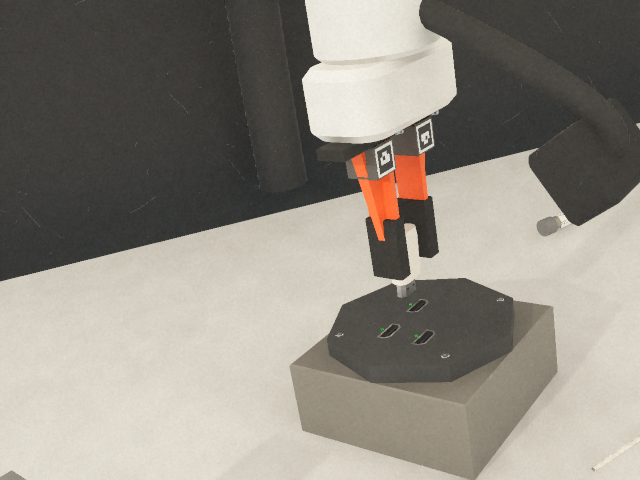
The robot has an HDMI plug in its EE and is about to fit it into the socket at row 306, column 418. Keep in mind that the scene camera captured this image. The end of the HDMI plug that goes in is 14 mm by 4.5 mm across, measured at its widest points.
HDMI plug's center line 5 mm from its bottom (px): [407, 284]
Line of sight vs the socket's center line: 63 degrees
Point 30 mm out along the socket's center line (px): [412, 259]
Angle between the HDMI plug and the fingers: 3 degrees
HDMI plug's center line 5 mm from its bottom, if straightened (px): [406, 284]
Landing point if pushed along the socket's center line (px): [411, 321]
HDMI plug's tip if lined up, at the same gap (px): [414, 277]
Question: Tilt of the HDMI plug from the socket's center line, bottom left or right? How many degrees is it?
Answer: Left, 2 degrees
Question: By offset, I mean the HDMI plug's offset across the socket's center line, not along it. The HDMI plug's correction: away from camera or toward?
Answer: Away from the camera.
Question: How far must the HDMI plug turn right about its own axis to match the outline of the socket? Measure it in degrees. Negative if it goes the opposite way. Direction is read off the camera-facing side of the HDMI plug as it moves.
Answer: +2
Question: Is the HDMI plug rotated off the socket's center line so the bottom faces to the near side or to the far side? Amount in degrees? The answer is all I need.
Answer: Far side, 1 degree
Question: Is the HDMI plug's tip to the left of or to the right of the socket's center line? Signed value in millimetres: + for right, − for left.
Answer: -5
